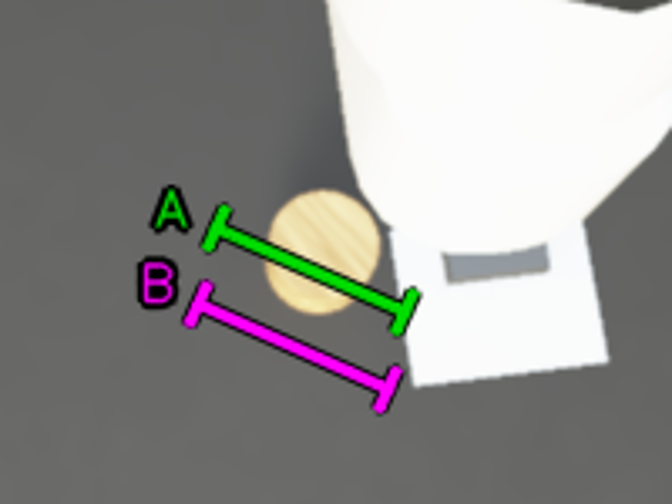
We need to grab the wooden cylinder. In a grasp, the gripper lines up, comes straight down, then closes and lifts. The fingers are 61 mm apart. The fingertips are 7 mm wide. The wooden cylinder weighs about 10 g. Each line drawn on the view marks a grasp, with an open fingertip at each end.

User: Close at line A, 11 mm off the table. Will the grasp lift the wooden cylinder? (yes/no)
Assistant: yes
